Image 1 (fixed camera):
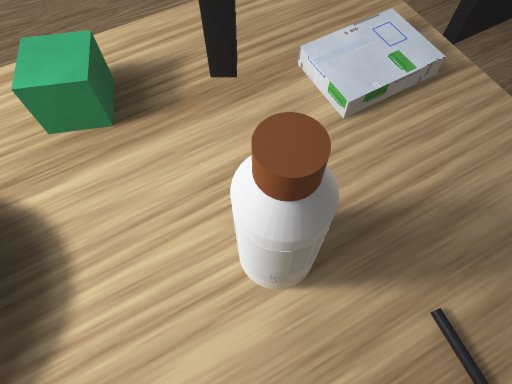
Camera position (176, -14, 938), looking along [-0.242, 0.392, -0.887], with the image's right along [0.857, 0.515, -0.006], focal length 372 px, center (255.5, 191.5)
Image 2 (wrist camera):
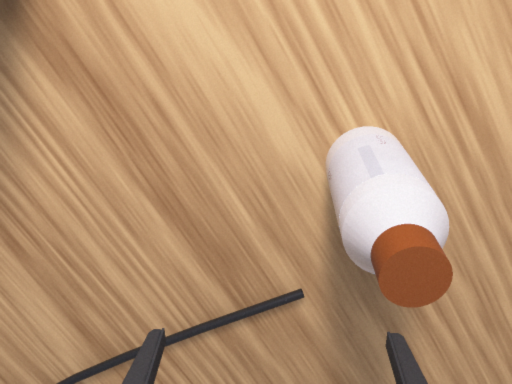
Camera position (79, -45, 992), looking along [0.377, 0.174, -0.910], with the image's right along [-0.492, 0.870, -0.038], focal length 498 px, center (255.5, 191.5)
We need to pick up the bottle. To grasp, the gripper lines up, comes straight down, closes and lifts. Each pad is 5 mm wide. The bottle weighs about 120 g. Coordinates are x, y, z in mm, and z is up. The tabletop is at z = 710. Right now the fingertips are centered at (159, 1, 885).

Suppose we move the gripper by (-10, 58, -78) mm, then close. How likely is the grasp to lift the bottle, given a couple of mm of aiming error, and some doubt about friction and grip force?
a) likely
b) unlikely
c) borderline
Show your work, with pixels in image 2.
Open fingertips: (334, 252) and (476, 253)
Their height above the table: 97 mm
Way in: clear.
The fingers overlap it by 23 mm from their tips.
Width at the pads: 30 mm
Once gripped, the pads press on it about 30° from head-on.
Weight: about 120 g
Center of mass: (381, 201), 3 mm horizontally from the middle of where it's gripped
The pads can hold that.
Answer: a
